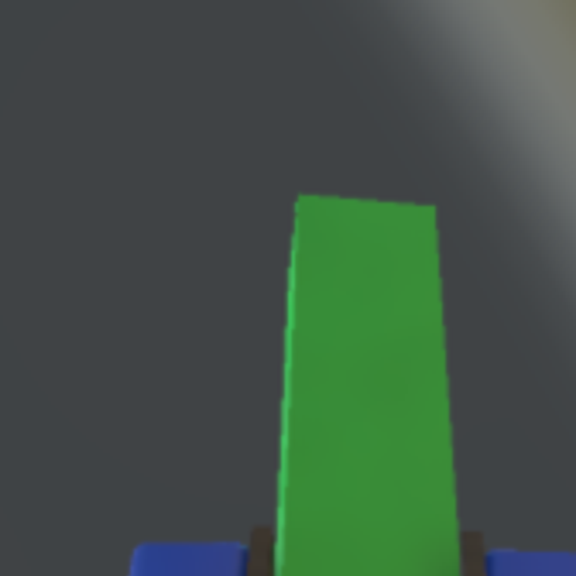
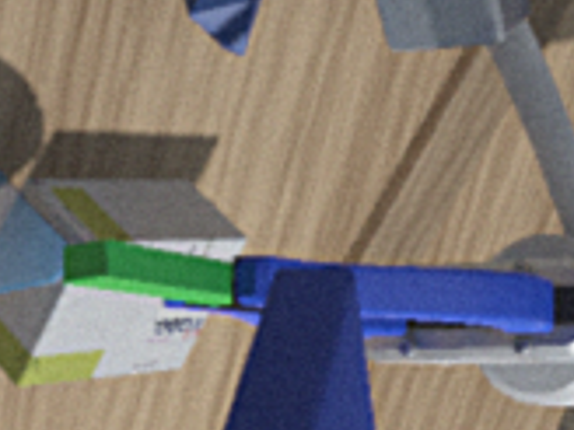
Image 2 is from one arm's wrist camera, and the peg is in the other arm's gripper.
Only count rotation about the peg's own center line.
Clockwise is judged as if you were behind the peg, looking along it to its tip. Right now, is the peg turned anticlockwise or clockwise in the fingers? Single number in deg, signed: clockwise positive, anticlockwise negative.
+5
